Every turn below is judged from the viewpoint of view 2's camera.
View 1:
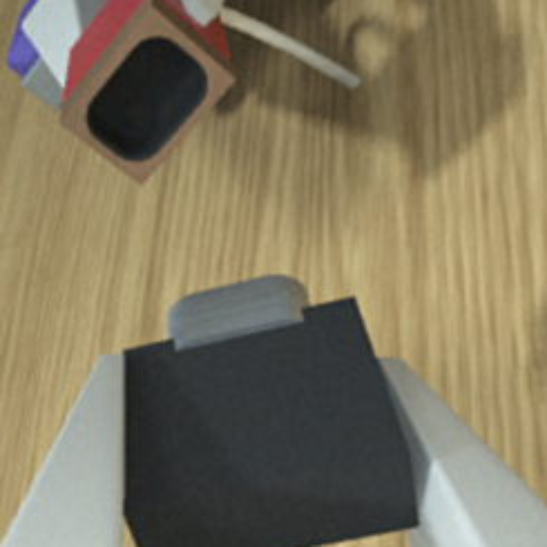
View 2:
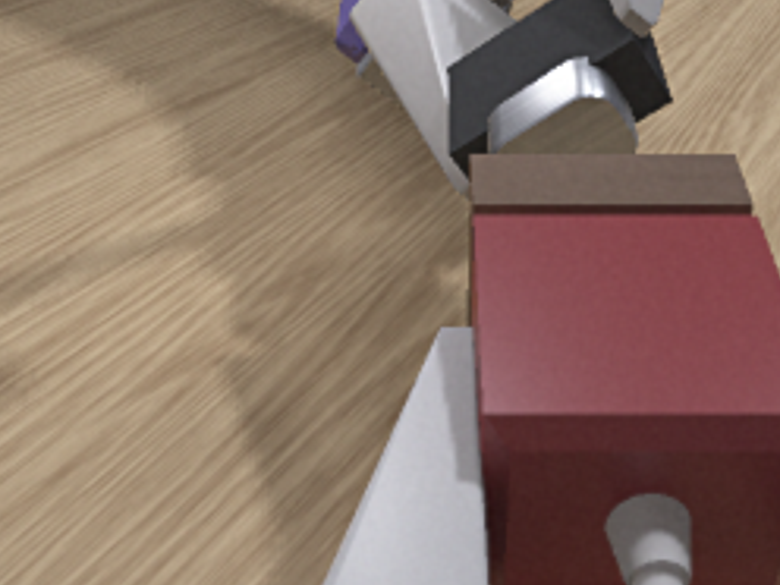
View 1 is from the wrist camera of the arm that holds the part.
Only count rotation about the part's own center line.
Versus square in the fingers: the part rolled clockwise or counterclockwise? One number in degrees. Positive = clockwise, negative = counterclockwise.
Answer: 17
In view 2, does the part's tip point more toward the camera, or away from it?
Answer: toward
